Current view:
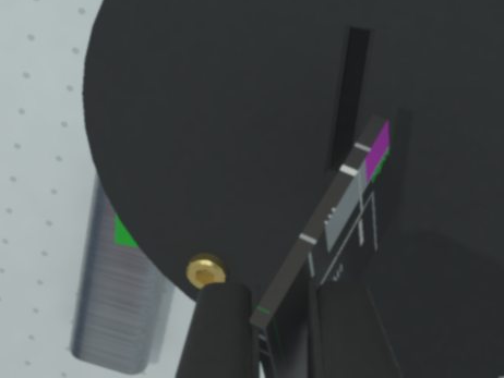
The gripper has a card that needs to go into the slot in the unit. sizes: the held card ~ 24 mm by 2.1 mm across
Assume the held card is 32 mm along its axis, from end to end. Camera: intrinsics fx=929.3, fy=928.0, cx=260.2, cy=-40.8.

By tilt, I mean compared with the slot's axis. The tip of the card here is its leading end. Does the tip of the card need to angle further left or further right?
Further left
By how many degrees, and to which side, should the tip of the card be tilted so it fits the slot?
20° to the left
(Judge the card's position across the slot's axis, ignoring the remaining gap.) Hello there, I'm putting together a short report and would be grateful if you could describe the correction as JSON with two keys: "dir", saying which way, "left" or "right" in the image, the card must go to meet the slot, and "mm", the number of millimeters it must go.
{"dir": "left", "mm": 6.0}
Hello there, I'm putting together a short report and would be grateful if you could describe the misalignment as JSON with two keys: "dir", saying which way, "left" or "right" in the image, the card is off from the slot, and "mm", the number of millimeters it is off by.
{"dir": "right", "mm": 6.0}
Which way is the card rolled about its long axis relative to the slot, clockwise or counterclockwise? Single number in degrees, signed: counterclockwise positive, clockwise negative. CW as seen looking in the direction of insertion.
5
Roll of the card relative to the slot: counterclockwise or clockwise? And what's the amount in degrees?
5 deg counterclockwise
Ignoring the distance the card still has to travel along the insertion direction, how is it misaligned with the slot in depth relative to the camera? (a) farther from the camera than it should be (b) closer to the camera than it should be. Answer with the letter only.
a
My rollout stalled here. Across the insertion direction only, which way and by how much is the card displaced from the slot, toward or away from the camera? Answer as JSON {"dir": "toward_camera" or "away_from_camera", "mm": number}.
{"dir": "away_from_camera", "mm": 6.3}
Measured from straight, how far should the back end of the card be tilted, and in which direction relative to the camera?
20°, toward the camera
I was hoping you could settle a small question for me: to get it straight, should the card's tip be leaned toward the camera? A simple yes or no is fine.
No
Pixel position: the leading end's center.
x=383, y=169
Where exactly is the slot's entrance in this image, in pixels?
x=348, y=105
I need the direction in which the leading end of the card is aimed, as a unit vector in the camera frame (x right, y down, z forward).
[0.51, -0.62, 0.60]
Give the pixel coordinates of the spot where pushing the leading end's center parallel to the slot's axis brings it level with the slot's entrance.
x=385, y=148
